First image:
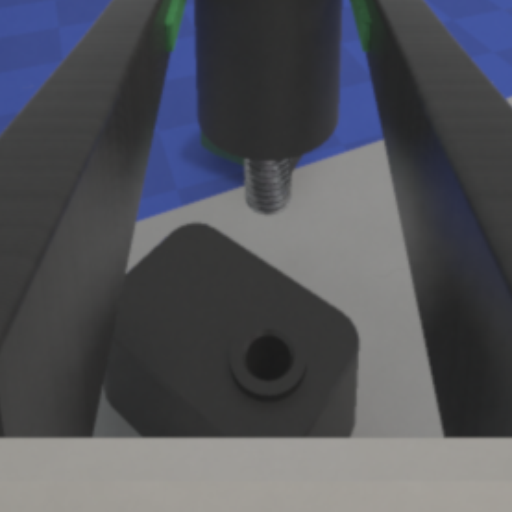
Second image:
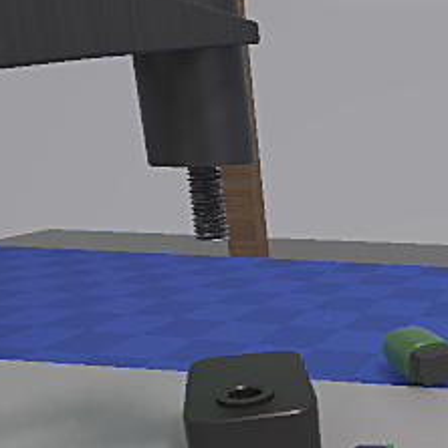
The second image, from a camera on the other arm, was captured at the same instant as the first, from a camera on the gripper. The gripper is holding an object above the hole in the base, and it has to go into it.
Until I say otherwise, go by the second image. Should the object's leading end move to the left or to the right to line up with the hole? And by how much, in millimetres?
Right, 4 mm
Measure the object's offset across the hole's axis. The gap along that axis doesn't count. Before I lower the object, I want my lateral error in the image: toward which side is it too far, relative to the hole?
The left.
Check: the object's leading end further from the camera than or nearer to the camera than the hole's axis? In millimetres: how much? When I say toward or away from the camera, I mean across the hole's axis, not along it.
Nearer, 3 mm
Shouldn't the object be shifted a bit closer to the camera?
No
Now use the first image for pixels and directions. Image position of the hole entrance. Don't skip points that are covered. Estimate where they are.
(268, 354)
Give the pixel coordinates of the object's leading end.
(268, 198)
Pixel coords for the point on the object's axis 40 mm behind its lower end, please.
(268, 28)
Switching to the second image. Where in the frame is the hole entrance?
(244, 391)
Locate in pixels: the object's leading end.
(212, 239)
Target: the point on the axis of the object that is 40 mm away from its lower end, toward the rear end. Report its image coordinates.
(193, 93)
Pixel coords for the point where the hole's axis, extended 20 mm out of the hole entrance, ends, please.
(237, 332)
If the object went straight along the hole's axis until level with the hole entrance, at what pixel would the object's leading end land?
(232, 396)
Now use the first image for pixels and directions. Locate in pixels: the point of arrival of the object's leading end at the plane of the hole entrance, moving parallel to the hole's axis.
(268, 375)
